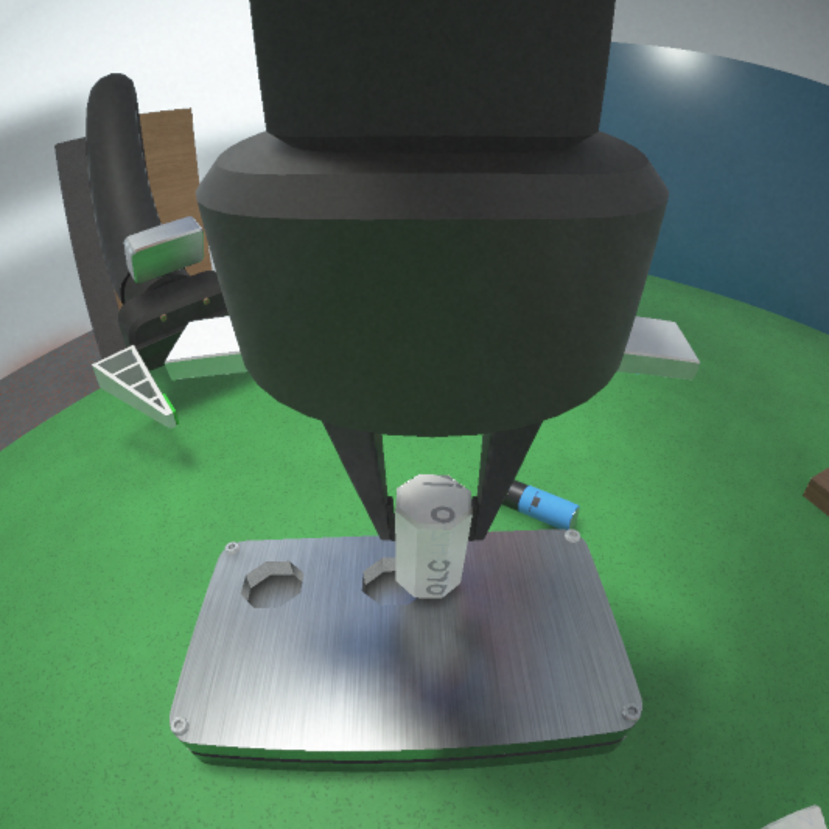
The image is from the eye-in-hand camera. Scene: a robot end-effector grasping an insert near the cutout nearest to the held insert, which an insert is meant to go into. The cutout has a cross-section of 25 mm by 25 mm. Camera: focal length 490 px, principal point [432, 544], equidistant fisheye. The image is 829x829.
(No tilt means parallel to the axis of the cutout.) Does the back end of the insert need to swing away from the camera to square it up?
Yes
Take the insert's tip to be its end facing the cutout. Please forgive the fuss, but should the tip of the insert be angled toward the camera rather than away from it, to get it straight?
Yes
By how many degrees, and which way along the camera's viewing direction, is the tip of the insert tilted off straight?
8° away from the camera
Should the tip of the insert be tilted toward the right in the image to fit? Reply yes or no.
yes
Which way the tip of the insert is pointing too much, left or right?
It points too much to the left.
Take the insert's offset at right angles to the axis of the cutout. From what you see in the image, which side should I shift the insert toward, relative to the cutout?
The left
